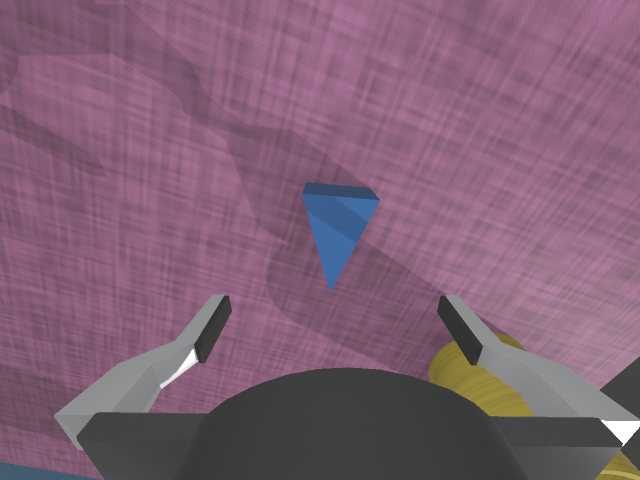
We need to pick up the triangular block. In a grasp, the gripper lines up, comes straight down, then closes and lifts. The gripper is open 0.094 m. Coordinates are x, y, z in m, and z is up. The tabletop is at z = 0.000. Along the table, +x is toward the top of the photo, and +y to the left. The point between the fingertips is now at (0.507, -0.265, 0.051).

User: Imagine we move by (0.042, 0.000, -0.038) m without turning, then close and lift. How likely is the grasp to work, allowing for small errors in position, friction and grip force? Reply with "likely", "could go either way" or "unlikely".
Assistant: likely
